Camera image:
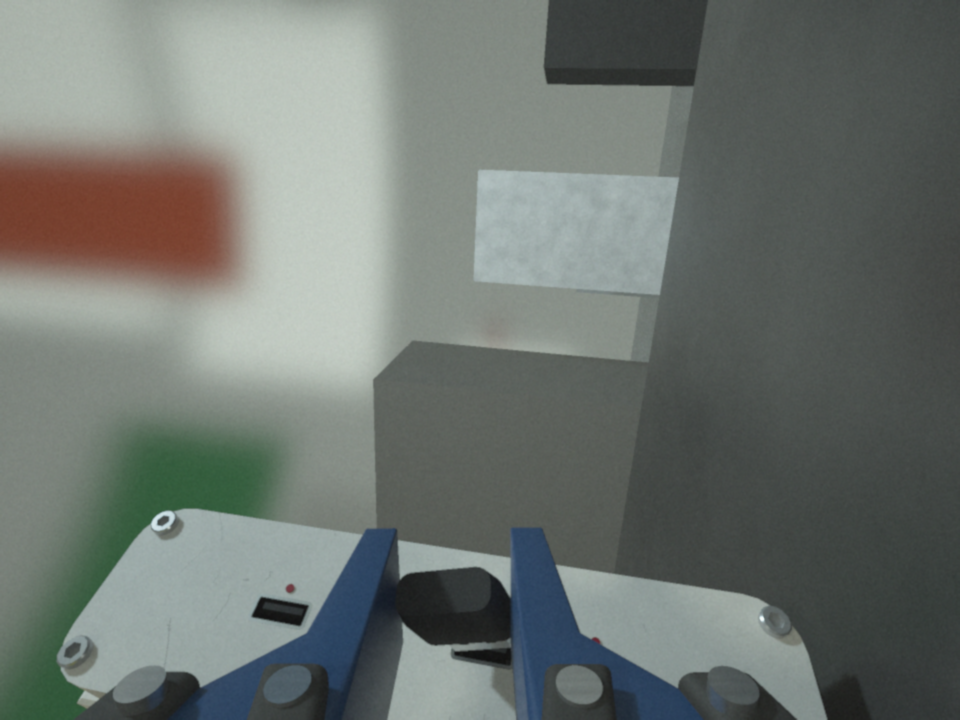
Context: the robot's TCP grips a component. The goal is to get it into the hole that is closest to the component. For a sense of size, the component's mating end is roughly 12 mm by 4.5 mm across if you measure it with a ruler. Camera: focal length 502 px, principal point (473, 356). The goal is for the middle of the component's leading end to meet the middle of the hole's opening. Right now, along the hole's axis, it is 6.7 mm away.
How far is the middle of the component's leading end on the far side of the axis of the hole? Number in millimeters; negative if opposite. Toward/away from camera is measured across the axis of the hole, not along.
0
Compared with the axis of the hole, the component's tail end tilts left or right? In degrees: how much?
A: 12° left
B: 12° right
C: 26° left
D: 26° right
A
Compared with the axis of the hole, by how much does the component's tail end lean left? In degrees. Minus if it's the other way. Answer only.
12
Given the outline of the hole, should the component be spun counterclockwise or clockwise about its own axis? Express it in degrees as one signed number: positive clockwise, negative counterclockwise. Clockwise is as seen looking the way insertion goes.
10
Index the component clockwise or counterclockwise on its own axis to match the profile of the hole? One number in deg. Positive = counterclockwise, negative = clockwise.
-10
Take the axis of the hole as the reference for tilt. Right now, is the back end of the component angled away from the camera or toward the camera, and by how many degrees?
Toward the camera, 6 degrees
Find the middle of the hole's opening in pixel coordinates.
(483, 648)
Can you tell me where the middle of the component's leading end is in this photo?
(483, 637)
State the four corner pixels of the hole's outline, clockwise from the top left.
(457, 632), (513, 642), (510, 666), (453, 655)
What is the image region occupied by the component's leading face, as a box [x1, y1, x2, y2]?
[454, 622, 512, 651]
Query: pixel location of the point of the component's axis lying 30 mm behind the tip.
(442, 591)
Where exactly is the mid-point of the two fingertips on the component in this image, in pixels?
(455, 587)
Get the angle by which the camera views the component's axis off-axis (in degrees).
18°
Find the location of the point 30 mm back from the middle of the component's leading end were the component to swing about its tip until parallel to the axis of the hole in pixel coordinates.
(480, 568)
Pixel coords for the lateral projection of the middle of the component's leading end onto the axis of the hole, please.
(483, 637)
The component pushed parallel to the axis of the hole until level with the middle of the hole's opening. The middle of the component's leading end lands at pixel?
(483, 648)
